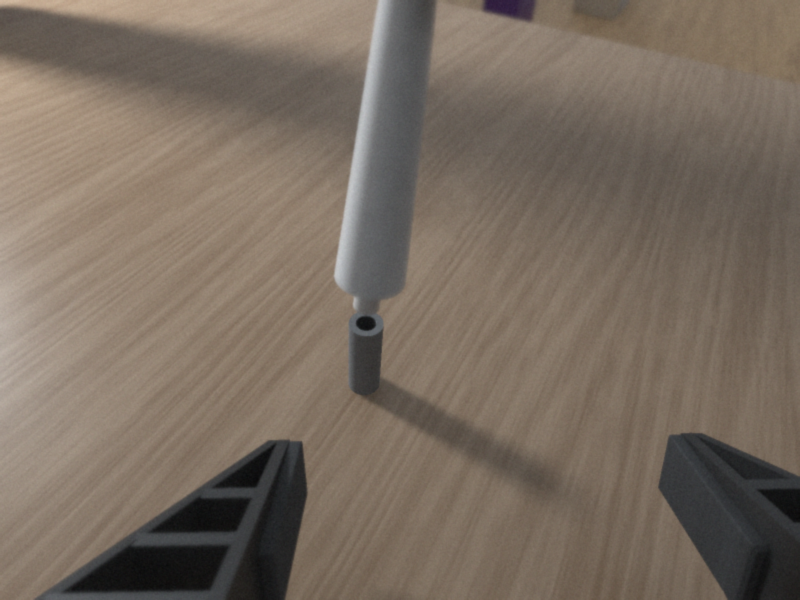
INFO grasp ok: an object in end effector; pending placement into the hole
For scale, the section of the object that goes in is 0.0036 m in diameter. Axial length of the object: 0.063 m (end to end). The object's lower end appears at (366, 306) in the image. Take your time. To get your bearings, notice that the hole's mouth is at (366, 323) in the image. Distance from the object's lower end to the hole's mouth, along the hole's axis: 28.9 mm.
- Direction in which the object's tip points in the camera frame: [-0.14, 0.77, 0.62]
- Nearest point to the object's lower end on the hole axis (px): (370, 206)
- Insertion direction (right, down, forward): [-0.07, 0.71, 0.70]
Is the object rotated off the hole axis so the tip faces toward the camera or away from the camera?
Toward
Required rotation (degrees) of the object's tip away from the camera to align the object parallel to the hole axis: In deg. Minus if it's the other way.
5.4
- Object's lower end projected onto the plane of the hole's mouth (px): (362, 423)
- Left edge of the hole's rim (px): (356, 322)
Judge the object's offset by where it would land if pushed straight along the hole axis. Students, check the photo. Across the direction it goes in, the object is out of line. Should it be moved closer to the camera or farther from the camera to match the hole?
Farther
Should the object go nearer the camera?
No
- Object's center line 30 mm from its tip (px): (396, 86)
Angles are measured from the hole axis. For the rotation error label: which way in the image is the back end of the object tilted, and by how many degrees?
Right, 4.4°
